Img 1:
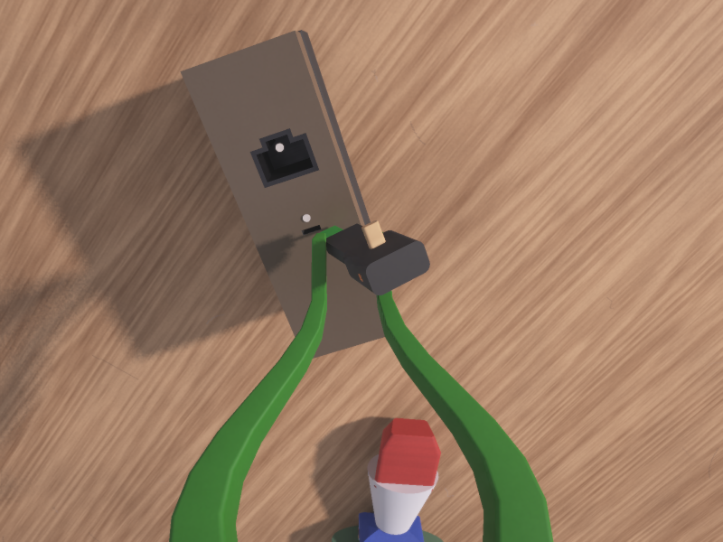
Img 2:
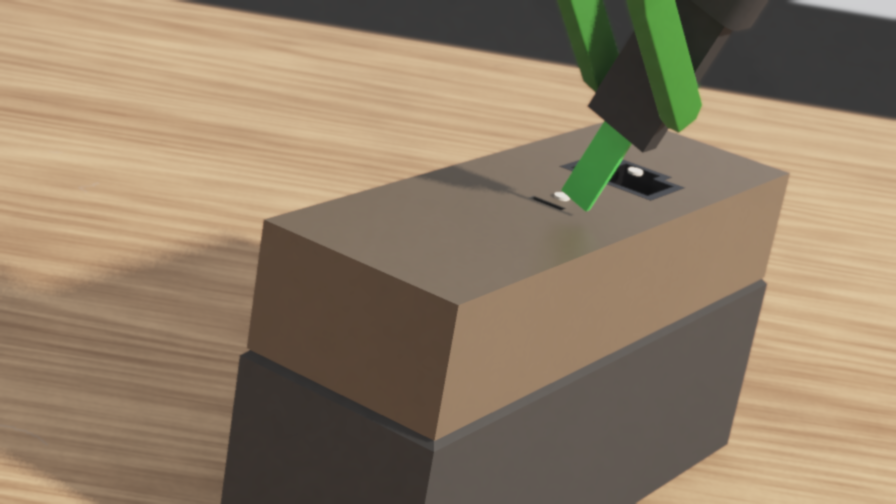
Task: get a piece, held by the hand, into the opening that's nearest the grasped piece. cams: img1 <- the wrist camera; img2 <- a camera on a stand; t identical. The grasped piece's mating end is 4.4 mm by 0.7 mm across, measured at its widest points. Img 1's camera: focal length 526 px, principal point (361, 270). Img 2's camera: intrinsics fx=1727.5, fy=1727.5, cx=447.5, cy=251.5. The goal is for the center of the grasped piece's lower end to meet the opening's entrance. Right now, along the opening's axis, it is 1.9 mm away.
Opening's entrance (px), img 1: (311, 230)
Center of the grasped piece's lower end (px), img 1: (327, 230)
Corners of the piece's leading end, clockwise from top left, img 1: (319, 232), (334, 225), (335, 227), (320, 234)
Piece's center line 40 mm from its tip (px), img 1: (391, 264)
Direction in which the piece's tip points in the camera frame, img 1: [-0.36, -0.23, 0.90]
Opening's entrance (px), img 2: (547, 202)
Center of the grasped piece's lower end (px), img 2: (574, 200)
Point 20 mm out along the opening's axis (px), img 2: (576, 52)
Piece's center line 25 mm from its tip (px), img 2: (676, 40)
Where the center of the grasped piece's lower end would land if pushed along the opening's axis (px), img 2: (571, 215)
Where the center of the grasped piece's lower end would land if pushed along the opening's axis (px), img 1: (327, 227)
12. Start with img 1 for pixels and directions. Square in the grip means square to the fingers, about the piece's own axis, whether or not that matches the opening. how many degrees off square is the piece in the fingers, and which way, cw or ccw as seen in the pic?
20° ccw
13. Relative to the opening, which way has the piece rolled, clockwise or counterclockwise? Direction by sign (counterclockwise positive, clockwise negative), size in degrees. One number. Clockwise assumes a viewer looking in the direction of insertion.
+2
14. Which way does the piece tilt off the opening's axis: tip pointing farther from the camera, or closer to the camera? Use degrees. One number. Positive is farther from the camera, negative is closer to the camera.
+11
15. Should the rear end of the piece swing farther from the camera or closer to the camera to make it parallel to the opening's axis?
Farther
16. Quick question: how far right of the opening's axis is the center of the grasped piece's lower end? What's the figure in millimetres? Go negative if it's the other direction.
+4
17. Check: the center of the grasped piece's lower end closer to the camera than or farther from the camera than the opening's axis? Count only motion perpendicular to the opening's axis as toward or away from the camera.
Closer
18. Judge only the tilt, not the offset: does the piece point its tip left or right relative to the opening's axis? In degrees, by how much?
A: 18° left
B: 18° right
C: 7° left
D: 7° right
A
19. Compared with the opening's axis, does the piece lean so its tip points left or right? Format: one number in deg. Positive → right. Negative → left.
-18
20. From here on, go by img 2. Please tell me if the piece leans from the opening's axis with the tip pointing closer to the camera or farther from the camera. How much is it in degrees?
Farther, 9°
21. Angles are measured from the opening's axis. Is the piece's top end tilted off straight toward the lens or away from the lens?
Toward the lens, 9 degrees.
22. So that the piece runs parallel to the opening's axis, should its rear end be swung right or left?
Left
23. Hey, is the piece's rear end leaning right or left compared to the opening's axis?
Right
